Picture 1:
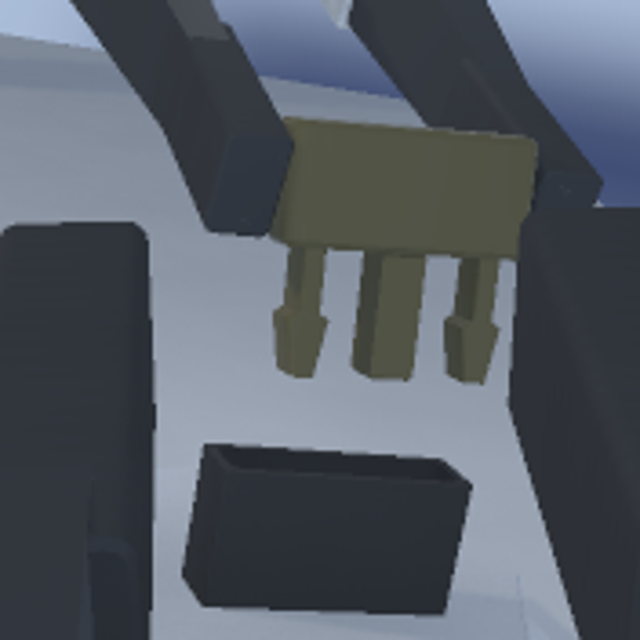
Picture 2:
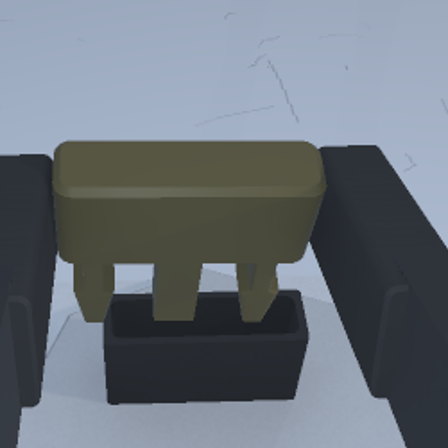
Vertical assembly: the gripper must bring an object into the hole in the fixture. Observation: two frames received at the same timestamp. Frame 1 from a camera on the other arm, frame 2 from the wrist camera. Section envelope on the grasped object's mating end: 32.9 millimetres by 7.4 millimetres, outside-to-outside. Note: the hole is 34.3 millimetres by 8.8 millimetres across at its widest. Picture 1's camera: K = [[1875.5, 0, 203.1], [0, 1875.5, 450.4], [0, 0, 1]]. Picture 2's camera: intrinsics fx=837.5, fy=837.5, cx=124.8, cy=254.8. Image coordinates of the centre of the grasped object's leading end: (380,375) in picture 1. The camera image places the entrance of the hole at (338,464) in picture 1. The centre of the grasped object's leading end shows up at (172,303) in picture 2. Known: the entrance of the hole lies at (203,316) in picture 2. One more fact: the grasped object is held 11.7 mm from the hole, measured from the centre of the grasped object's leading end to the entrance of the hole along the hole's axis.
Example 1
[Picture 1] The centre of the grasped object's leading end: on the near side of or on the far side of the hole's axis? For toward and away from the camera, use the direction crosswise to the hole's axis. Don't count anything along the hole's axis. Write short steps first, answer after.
Picture 1: leading end at (380,375), hole at (338,464)
Picture 2: leading end at (172,303), hole at (203,316)
Let g be the gap along the axis, d the offset away from picture 1's camera, and s the offset to the right in picture 1
s ≈ 3.4 mm
In picture 1 it looks 13.5 mm out along the axis: 0.96 g + 0.29 d = 13.5
In picture 2 it looks 1.7 mm out along the axis: 0.61 g - 0.76 d + 0.21 s = 1.7
Solving: g = 11.6 mm, d = 8.0 mm
Final answer: far side
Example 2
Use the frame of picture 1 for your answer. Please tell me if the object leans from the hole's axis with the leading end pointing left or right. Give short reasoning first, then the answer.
Leading end at (380,375)
30 mm back along its center line: (405,164)
If it were straight, that would be at (421,168)
The difference has a component of 16.8 px left
At about 7.24 px/mm, that's 16.8 / 7.24 = 2.3 mm
Its back end leans asin(2.3 / 30) = 4° that way, so its leading end points right
Final answer: right
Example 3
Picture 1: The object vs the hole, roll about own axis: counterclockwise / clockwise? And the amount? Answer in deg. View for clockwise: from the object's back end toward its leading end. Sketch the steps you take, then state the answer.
Across its leading end, its midline runs from (283,372) to (474,379)
Matched to the hole, that would run from (283,372) to (474,379)
So it's rolled about 0°
Final answer: 0 deg
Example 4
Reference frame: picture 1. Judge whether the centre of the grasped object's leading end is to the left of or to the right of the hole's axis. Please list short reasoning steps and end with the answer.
Leading end at (380,375), hole at (338,464)
Gap along the axis ≈ 11.7 mm
Pushed straight in, it lands at (365,452)
Its miss has a component of 24.1 px right
Scale that way ≈ 7.04 px/mm
Offset = 24.1 / 7.04 = 3.4 mm
Final answer: right
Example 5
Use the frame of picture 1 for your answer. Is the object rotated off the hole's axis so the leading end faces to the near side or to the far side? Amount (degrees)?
5 deg to the near side
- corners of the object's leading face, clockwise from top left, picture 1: (275,367), (464,374), (485,384), (292,377)
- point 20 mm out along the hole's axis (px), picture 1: (365,327)
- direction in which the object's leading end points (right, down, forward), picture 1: [-0.09, 0.97, 0.21]
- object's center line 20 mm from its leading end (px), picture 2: (181,231)
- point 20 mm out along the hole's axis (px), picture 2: (210,242)
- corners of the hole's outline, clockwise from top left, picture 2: (110,300), (293,295), (300,333), (111,338)
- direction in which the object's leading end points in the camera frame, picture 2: [-0.02, 0.59, 0.81]
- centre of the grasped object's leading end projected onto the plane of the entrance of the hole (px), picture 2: (170,344)
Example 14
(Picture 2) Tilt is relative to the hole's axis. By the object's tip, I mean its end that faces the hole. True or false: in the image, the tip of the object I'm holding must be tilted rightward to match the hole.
True
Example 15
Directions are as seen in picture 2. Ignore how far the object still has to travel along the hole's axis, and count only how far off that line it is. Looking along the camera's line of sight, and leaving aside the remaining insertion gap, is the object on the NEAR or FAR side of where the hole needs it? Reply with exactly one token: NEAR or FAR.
NEAR
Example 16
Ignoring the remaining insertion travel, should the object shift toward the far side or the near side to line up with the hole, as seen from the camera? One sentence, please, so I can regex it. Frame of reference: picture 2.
It should shift toward the far side.
